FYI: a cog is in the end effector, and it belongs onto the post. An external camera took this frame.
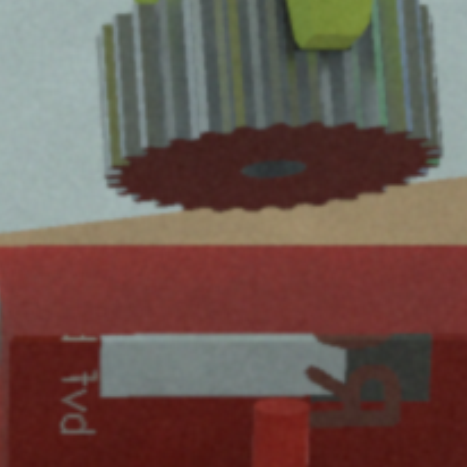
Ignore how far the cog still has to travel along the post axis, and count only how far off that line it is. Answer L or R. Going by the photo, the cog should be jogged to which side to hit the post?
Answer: R
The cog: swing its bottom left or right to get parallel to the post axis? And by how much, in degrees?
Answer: left, 6°
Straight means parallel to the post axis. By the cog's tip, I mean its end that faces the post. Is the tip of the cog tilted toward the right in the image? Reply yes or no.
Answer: yes
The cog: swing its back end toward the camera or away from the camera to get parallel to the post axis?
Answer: toward
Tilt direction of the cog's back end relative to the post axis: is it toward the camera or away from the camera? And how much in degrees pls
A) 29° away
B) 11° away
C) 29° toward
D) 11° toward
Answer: A
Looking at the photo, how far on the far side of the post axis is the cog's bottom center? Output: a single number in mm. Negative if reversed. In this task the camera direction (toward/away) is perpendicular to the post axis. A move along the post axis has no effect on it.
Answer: -4.0
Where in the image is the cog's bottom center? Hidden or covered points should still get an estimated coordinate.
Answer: x=274, y=169
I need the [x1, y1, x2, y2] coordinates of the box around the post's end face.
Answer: [254, 398, 309, 414]
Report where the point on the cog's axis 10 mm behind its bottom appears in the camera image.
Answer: x=266, y=71
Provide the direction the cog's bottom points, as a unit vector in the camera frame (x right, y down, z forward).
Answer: [0.07, 0.98, -0.21]
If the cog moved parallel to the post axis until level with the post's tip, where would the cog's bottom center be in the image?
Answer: x=265, y=417
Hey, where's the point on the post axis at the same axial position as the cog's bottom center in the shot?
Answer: x=290, y=160
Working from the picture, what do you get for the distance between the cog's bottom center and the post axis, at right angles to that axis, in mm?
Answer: 4.3 mm
